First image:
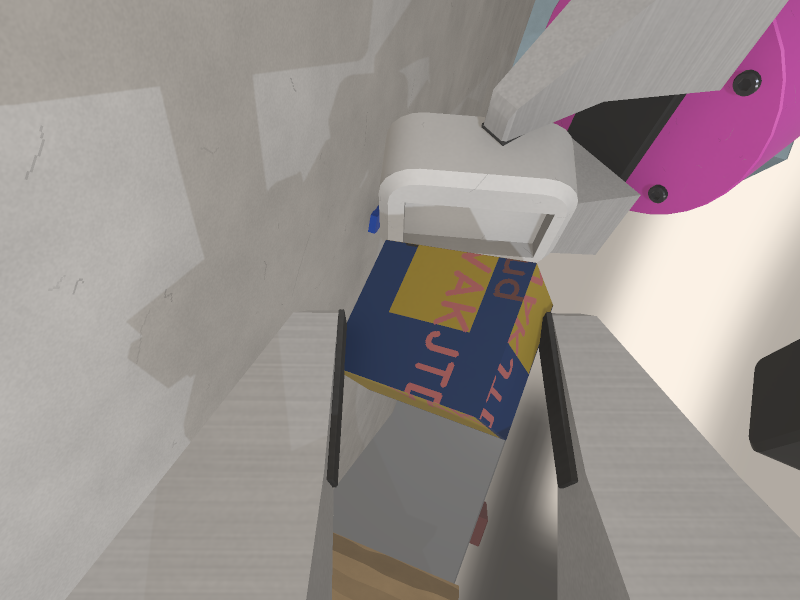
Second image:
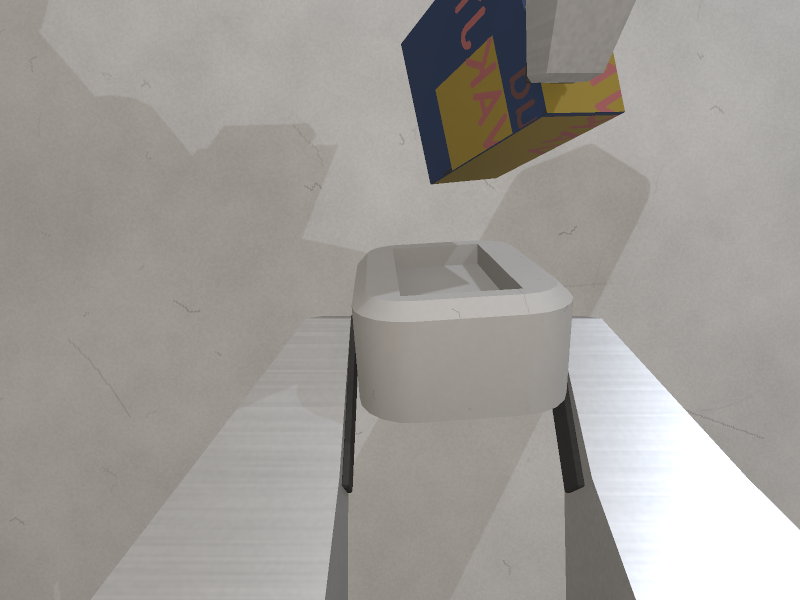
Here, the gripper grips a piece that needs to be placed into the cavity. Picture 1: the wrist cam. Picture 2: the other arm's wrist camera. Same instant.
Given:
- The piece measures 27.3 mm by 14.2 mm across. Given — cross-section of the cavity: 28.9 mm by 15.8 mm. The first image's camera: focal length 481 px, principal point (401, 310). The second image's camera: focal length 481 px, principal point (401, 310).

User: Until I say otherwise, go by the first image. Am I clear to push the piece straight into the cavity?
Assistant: Not yet. Swing the piece's tail end 19 deg to the right and 6 deg nearer to the camera, pivoting on its leading end. Twist it 26 deg clockwise, as seen from its tail end. Move the piece 1 mm to the right and 11 mm further from the camera. Then slide it straight in.
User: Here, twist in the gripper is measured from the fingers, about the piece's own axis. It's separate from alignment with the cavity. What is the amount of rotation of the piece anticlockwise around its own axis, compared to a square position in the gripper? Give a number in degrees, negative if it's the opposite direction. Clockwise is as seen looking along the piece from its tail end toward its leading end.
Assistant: +28
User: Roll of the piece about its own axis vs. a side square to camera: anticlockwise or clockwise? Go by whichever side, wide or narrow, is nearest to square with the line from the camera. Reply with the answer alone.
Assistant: Anticlockwise
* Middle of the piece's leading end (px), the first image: (468, 271)
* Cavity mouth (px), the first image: (473, 232)
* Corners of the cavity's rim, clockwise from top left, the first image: (404, 202), (554, 214), (533, 257), (402, 247)
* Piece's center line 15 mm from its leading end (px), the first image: (435, 350)
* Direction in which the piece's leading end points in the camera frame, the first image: [0.39, -0.88, 0.26]
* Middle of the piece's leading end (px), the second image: (515, 153)
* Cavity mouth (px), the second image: (446, 265)
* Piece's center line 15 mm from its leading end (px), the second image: (495, 53)
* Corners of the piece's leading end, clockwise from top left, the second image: (430, 184), (545, 114), (625, 112), (496, 178)
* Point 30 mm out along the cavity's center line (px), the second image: (442, 48)
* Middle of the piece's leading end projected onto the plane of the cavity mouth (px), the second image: (512, 257)
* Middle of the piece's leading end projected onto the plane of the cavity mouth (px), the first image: (470, 197)
